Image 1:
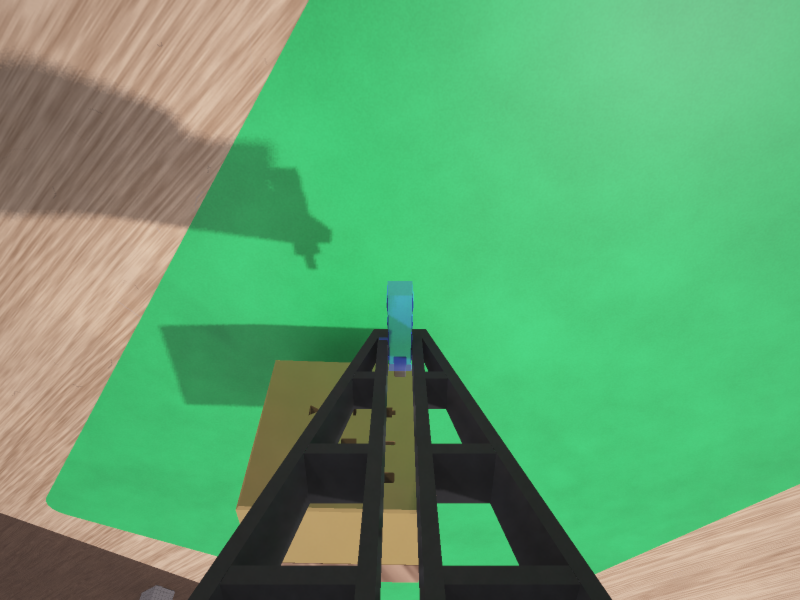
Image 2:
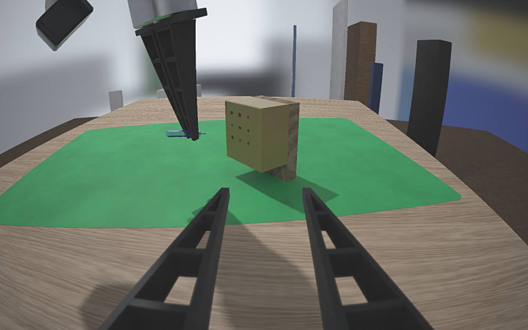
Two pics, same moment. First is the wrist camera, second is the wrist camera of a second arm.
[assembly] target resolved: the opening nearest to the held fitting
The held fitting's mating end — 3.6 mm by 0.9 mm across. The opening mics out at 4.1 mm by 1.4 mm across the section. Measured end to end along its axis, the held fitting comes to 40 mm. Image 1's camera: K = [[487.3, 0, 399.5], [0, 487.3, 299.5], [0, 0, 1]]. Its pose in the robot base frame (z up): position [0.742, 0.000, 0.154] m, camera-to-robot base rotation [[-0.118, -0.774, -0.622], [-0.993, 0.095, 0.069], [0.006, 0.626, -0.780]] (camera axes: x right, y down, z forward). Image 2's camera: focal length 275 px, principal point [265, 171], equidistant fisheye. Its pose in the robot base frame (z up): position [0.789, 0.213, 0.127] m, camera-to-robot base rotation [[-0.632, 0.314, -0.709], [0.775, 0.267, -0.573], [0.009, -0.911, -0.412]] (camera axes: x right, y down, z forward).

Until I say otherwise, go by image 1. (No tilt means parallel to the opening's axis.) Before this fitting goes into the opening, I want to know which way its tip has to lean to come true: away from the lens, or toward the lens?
Toward the lens

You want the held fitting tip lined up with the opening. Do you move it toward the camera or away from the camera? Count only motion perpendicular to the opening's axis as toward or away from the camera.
Toward

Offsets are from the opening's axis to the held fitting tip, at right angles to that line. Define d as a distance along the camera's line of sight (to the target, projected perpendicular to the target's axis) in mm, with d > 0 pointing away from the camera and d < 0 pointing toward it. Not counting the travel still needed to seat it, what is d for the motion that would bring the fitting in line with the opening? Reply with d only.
-3
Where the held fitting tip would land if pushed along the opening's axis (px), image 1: [395, 435]
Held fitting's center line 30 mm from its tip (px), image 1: [400, 314]
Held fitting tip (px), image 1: [400, 375]
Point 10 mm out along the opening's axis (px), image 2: [223, 127]
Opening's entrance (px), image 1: [388, 443]
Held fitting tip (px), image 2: [205, 133]

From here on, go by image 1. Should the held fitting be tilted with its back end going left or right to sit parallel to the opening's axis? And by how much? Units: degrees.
Right, 2°

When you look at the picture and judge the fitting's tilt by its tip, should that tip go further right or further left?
The tip should go further left.
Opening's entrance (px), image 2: [232, 125]
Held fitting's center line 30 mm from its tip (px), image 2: [177, 133]
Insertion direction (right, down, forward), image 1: [-0.05, 0.78, 0.62]
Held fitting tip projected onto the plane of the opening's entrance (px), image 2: [231, 127]

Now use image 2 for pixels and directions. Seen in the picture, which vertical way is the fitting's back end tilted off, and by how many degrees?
Up, 10°
